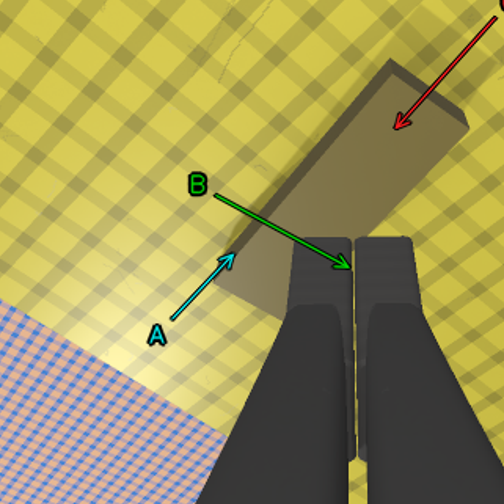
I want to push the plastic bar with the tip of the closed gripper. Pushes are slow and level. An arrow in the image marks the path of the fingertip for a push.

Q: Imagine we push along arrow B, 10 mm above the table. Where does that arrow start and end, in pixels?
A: From (215, 195) to (348, 267)

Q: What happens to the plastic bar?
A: It slides, and turns counterclockwise by about 45° (seen from above).
